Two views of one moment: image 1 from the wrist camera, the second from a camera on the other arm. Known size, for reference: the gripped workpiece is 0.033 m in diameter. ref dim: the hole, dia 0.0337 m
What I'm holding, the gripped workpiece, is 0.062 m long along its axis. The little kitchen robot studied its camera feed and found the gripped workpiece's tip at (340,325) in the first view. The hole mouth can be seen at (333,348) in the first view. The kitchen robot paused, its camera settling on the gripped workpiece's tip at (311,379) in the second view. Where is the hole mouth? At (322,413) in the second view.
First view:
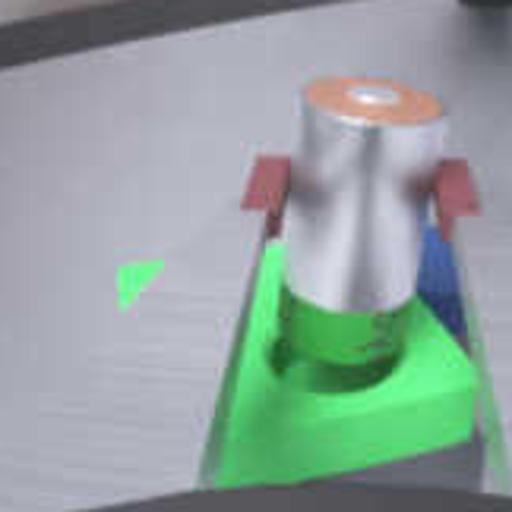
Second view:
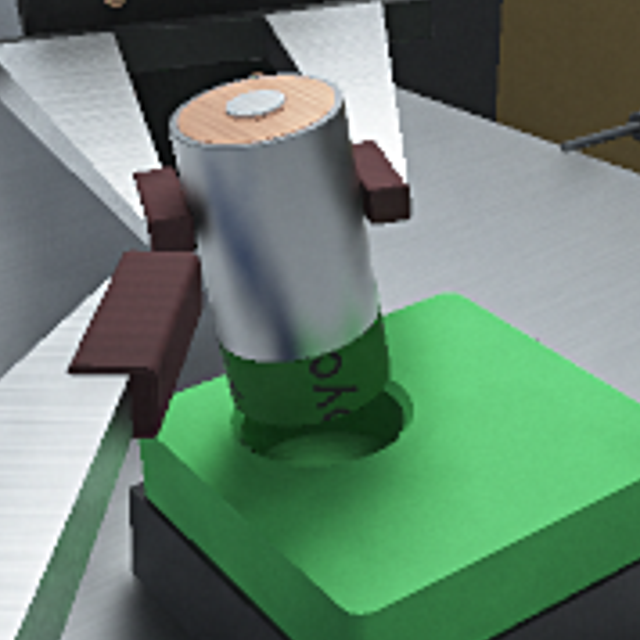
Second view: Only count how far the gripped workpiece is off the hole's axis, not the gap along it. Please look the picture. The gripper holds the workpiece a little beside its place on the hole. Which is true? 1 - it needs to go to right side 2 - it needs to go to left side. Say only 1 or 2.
1
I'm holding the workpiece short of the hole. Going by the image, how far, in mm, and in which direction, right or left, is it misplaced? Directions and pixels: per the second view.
1.9 mm, left
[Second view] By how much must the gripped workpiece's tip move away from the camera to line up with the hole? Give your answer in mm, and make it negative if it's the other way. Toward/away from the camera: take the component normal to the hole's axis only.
-0.3
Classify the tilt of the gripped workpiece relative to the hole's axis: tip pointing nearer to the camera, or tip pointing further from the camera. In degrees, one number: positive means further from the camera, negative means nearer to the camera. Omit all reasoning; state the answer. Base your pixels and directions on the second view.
1
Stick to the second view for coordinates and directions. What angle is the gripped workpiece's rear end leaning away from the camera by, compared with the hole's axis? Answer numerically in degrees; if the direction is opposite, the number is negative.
-1
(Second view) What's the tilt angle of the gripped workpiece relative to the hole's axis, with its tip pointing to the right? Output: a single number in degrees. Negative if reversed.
6
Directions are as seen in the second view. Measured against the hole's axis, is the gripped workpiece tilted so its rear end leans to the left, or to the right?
left
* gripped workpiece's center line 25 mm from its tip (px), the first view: (353,240)
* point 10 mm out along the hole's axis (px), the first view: (333,317)
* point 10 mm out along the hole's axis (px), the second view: (320,371)
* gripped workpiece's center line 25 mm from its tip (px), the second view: (290,274)
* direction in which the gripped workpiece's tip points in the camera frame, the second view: [0.12, 0.88, 0.47]
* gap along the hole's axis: 8.1 mm
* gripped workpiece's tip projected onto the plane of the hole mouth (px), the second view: (313,413)
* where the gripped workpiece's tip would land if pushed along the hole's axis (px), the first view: (340,349)
